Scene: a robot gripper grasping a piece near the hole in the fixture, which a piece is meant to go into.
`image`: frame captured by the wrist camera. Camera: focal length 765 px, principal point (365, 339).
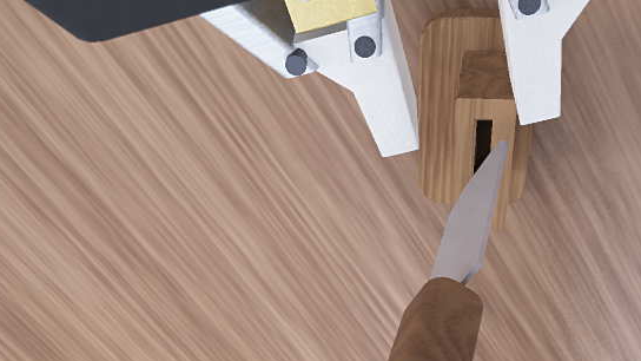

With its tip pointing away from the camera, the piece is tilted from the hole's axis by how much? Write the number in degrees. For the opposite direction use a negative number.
-1
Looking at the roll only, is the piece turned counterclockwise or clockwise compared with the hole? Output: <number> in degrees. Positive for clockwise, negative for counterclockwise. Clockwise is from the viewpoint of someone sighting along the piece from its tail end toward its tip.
30
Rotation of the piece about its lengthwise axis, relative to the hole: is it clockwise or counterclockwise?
clockwise
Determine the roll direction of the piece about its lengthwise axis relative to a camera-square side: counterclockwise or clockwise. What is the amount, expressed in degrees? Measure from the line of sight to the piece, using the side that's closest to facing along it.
clockwise, 20°
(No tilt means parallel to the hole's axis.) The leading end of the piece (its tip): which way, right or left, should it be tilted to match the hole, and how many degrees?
Left, 5°
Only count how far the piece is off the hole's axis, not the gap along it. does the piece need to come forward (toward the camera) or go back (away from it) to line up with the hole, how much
back, 13.3 mm
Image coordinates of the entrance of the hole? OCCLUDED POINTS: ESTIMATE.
(481, 167)
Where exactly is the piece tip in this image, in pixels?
(481, 166)
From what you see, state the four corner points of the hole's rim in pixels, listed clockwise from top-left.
(476, 120), (492, 121), (486, 210), (471, 210)
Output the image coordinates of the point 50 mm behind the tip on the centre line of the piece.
(452, 274)
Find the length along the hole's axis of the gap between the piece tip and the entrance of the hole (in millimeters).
26.8 mm
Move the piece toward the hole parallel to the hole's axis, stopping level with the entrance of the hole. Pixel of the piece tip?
(485, 124)
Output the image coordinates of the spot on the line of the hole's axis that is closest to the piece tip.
(477, 212)
